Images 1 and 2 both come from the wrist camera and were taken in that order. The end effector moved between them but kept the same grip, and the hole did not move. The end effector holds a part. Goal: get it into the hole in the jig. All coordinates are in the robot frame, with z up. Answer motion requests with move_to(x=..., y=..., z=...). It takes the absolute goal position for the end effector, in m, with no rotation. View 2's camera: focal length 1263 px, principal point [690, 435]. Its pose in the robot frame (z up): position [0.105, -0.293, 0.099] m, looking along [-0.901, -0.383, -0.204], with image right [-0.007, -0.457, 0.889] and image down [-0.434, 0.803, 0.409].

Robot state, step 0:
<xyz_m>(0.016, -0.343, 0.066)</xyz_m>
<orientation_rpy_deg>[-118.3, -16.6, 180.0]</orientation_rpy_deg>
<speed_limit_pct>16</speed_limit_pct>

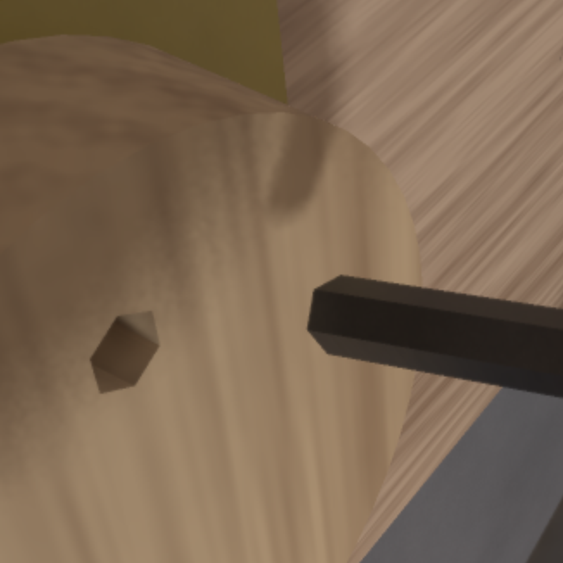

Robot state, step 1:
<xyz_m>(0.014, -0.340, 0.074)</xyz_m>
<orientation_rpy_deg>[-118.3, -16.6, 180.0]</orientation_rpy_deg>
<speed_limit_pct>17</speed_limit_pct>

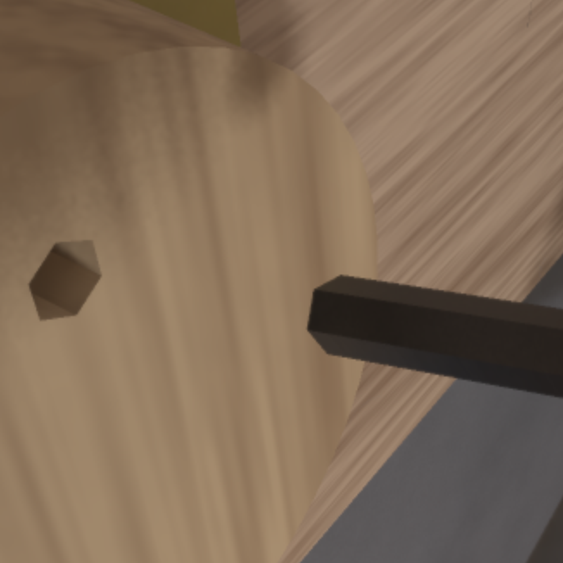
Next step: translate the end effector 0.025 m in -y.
move_to(x=0.014, y=-0.365, z=0.074)

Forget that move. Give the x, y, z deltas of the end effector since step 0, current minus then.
(-0.002, 0.003, 0.008)

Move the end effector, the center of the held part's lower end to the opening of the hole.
move_to(x=0.024, y=-0.329, z=0.057)
